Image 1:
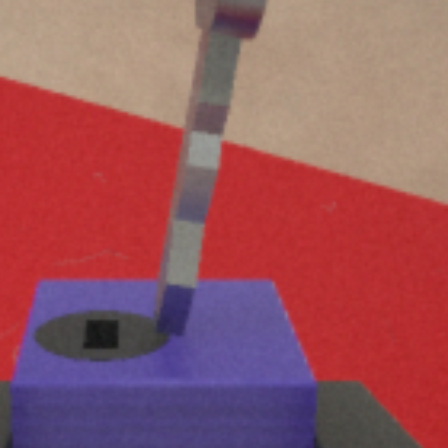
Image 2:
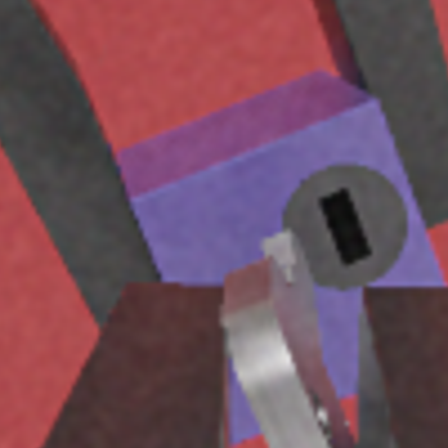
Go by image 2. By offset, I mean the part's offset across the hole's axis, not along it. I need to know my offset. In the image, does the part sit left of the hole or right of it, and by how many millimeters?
Left of it, 6.1 mm

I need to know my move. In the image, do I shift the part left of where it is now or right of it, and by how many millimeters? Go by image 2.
Right of it, 6.1 mm

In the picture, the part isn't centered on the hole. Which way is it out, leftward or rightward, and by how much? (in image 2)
Leftward, 6.1 mm

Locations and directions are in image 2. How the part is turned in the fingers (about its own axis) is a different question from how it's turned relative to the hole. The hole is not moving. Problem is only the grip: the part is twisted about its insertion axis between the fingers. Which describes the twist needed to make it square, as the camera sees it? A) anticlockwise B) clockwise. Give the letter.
B

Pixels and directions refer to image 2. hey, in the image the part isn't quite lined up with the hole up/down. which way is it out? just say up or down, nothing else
down

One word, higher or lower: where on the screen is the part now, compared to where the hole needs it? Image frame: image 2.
lower

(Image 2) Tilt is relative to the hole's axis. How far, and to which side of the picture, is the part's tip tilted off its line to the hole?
8° to the right

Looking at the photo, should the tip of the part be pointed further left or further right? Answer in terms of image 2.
It should be pointed further left.

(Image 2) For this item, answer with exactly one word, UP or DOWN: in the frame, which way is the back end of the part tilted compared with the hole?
DOWN
